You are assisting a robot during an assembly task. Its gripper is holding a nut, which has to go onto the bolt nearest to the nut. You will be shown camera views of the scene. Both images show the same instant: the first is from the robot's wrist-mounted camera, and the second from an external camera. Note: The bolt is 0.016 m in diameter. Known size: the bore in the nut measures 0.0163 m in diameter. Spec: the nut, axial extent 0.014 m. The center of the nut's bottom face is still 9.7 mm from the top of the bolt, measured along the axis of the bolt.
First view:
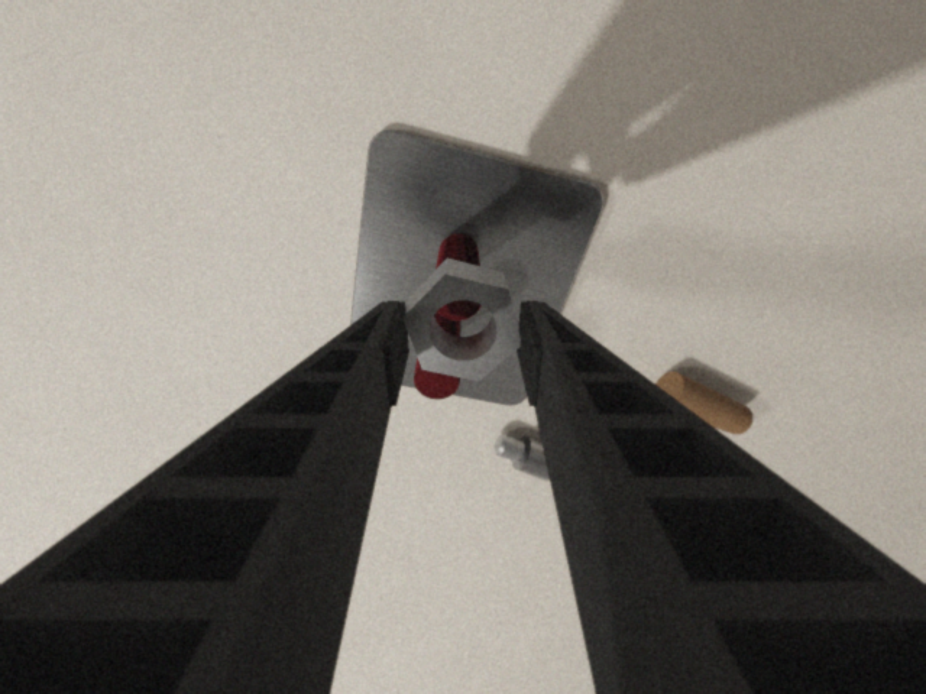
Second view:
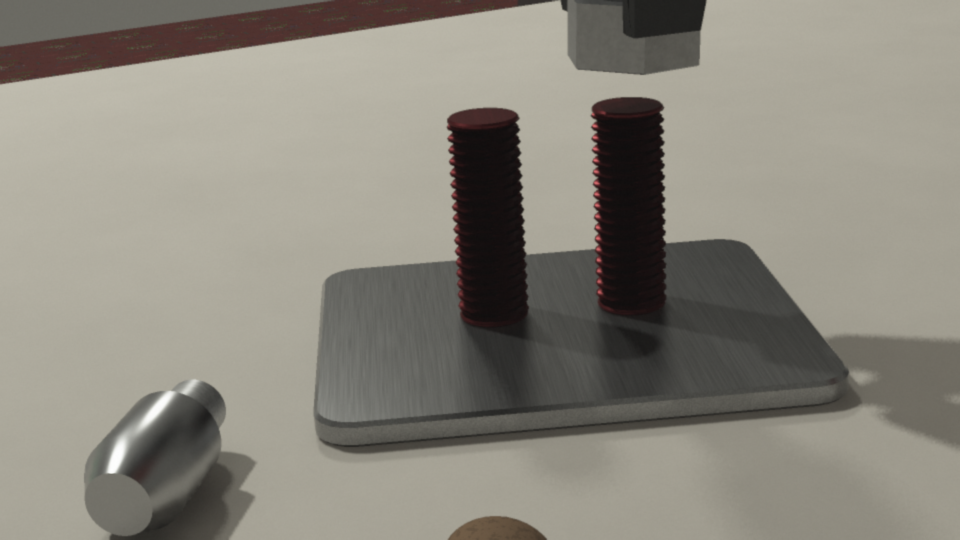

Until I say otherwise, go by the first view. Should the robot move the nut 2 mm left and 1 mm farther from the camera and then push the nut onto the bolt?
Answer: No. Tilt the nut's tail end 2° farther from the camera, pivoting on its leading end. Then make that move, and slide it straight on.
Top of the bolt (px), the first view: (457, 298)
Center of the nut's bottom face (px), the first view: (462, 309)
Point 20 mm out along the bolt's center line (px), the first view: (456, 329)
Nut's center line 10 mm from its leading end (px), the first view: (463, 325)
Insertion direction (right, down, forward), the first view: [0.00, -0.50, 0.86]
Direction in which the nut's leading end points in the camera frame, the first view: [0.00, -0.47, 0.88]
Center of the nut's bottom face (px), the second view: (632, 61)
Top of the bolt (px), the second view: (627, 104)
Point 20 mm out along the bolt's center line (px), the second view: (625, 11)
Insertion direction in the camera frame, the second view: [0.06, 0.94, 0.34]
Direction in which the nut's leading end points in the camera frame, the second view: [0.02, 0.94, 0.34]
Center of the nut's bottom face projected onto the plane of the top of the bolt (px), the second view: (632, 105)
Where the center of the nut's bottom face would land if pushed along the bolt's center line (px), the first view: (462, 295)
